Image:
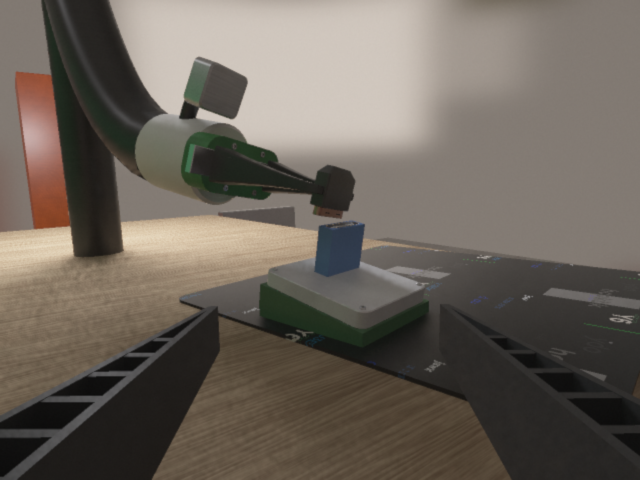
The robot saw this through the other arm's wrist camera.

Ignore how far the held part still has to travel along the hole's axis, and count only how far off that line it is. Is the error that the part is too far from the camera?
No
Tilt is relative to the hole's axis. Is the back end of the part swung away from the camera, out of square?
Yes
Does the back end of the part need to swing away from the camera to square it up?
No
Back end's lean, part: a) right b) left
a
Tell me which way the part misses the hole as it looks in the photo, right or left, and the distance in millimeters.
Left, 11.9 millimeters
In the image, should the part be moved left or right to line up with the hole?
Right
